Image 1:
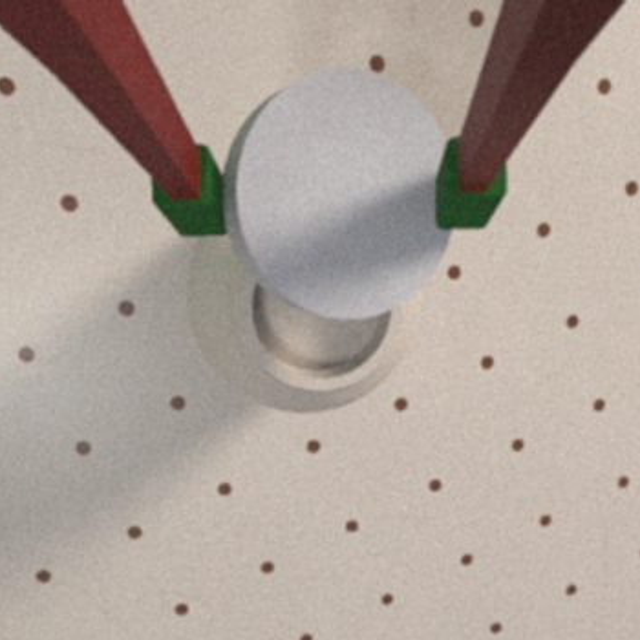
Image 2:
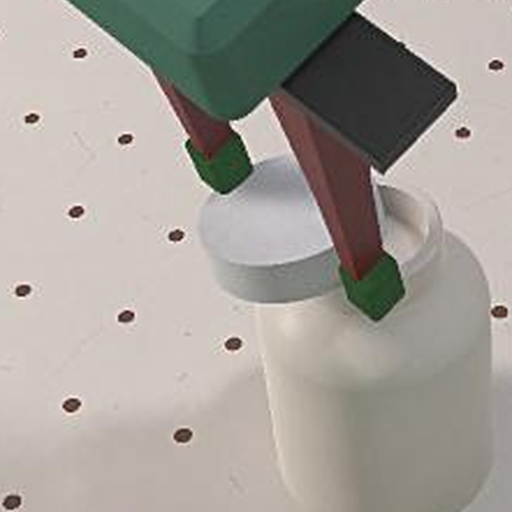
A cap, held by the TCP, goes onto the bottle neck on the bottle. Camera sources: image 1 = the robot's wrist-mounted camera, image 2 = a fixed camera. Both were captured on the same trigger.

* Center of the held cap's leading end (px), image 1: [330, 202]
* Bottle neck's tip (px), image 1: [322, 309]
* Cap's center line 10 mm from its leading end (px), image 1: [349, 200]
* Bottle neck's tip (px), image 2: [366, 228]
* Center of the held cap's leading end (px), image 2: [298, 244]
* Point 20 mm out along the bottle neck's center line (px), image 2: [361, 172]
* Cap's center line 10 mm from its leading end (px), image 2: [288, 212]
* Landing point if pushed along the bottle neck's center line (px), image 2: [302, 277]
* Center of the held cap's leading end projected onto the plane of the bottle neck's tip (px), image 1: [321, 204]
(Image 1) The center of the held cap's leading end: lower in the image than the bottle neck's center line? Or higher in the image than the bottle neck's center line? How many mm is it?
22.8 mm higher
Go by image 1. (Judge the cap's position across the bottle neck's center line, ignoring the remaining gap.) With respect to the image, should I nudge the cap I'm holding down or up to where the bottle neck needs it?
down
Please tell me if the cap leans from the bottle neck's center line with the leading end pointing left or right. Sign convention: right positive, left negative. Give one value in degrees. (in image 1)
-12.0
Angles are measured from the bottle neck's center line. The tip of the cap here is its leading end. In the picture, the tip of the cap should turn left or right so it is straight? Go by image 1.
right
